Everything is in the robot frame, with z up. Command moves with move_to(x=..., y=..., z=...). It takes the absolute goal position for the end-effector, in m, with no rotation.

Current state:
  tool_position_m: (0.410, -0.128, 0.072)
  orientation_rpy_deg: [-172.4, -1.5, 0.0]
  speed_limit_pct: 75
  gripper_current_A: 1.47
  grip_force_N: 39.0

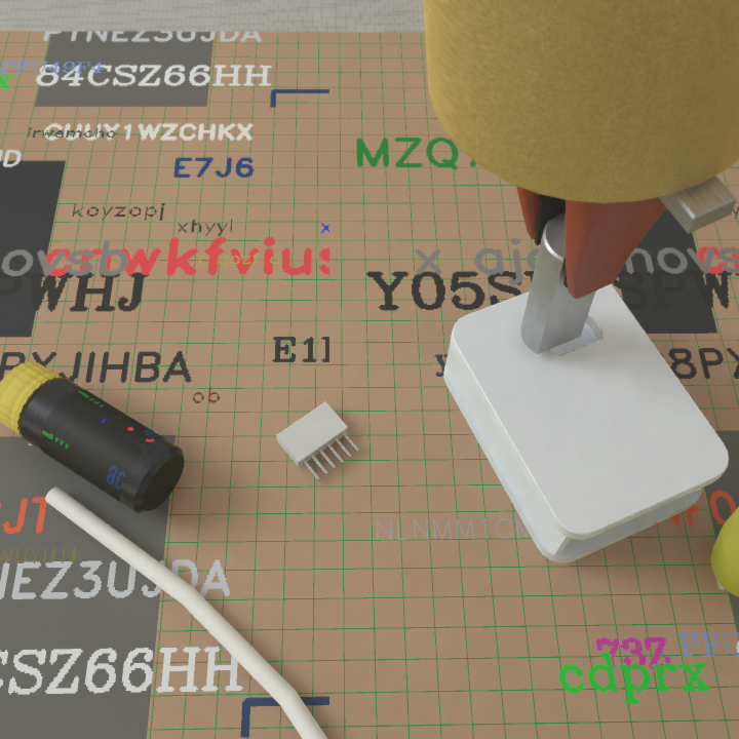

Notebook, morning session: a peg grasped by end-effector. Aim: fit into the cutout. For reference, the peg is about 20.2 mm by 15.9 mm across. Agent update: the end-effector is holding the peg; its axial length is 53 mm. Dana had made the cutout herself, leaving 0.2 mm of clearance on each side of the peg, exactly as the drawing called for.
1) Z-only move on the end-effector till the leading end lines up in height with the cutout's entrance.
move_to(x=0.410, y=-0.128, z=0.070)
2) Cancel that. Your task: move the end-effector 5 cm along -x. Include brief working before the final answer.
Now at (0.410, -0.128, 0.072)
Move by (-0.050, 0.000, 0.000)
x: 0.410 - 0.050 = 0.360
y: -0.128 + 0.000 = -0.128
z: 0.072 + 0.000 = 0.072
Answer: move_to(x=0.360, y=-0.128, z=0.072)
